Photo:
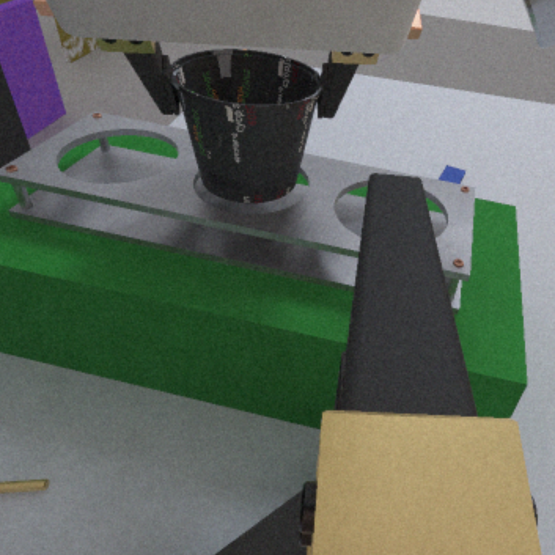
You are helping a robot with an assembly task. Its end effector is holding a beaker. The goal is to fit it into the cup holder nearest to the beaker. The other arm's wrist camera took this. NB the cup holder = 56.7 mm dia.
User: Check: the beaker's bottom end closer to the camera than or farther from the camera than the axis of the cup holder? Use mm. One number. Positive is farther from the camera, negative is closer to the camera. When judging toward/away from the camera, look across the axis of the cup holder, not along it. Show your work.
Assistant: Bottom at (249, 177), cup holder at (252, 181)
Gap along the axis ≈ 1.0 mm
Pushed straight in, it lands at (250, 179)
Its miss has a component of 2.2 px farther from the camera
Scale that way ≈ 1.06 px/mm
Offset = 2.2 / 1.06 = 2.1 mm
Final answer: +2.1
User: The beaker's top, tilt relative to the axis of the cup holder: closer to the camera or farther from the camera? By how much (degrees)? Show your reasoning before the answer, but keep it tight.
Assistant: Bottom at (249, 177)
50 mm back along its center line: (249, 79)
If it were straight, that would be at (244, 79)
The difference has a component of 0.0 px closer to the camera
At about 0.86 px/mm, that's 0.0 / 0.86 = 0.0 mm
Its top leans asin(0.0 / 50) = 0° that way
Final answer: 0°
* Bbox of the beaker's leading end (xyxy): [201, 154, 296, 203]
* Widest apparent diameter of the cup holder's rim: 116 px
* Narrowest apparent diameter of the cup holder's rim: 60 px
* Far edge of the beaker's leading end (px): (248, 154)
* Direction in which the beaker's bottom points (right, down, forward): [-0.15, 0.77, 0.61]
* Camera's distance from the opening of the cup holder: 25.7 cm
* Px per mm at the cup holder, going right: 2.1
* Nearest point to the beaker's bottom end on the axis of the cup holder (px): (252, 179)
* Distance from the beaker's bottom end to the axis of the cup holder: 2.5 mm
